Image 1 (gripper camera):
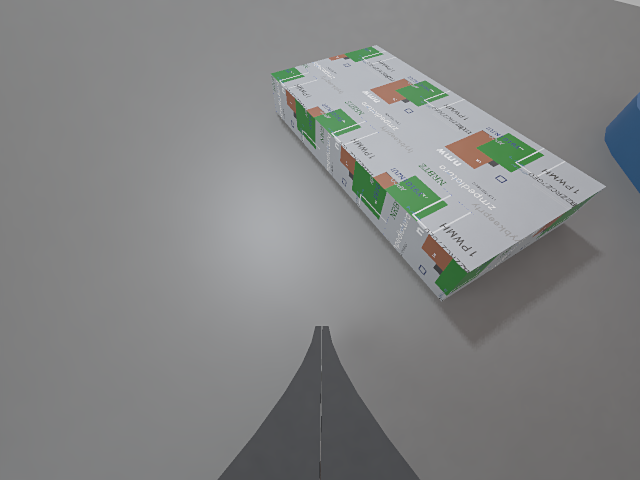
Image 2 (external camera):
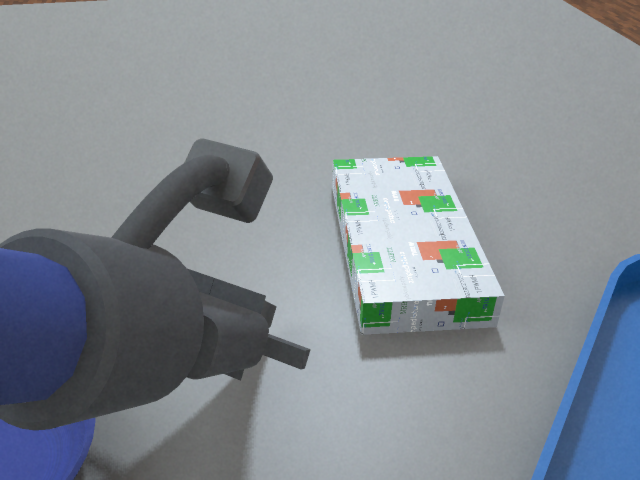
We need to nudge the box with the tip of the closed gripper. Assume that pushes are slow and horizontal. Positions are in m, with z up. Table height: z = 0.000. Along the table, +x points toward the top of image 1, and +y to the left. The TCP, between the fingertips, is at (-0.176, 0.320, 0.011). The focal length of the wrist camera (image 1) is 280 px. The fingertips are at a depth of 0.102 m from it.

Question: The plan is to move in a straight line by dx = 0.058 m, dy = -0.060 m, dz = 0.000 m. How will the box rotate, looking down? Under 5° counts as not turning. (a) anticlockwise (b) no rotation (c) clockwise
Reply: a
